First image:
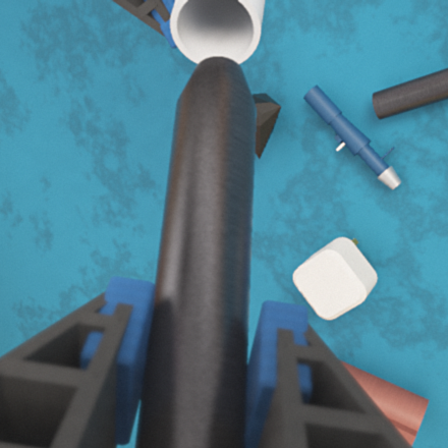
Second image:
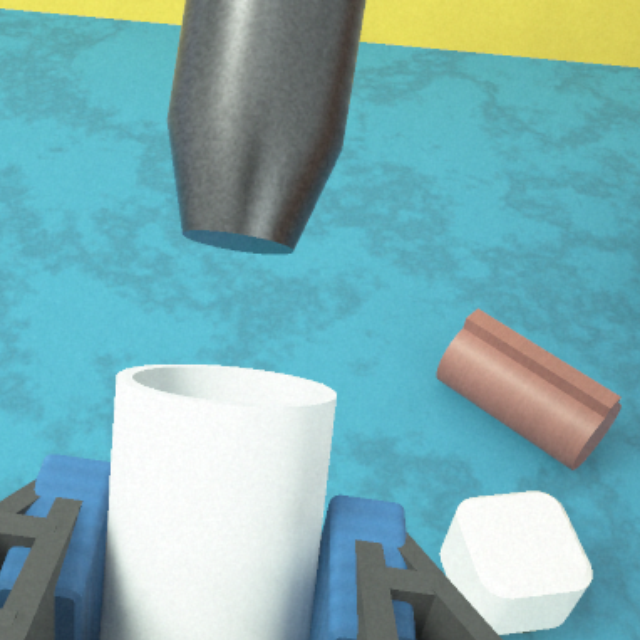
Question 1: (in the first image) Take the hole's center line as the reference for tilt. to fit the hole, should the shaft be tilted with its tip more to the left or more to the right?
right

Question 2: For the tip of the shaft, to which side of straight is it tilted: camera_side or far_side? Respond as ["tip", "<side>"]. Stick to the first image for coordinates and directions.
["tip", "camera_side"]

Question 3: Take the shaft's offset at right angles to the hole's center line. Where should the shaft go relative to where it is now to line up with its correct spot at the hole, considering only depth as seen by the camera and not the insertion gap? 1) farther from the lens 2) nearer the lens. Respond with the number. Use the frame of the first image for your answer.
2

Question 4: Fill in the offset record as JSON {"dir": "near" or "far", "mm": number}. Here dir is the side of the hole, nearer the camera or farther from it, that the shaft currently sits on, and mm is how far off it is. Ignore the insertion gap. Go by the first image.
{"dir": "far", "mm": 2.1}

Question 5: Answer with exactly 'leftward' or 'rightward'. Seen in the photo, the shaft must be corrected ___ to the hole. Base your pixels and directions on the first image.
leftward

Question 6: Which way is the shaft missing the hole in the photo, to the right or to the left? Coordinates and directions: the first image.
It's missing it to the right.

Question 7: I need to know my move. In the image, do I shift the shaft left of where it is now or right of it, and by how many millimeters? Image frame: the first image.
Left of it, 2.9 mm
